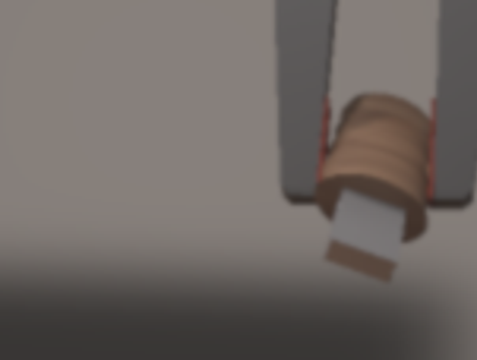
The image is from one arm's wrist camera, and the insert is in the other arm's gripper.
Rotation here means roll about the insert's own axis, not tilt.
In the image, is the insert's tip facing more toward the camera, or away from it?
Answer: toward

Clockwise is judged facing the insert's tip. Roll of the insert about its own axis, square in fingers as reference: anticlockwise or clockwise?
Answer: clockwise

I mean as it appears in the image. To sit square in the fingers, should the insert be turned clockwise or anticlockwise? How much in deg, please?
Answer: anticlockwise, 20°

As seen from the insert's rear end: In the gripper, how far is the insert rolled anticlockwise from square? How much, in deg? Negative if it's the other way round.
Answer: 20

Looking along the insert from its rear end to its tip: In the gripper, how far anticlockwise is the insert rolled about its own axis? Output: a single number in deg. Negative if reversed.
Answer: 20
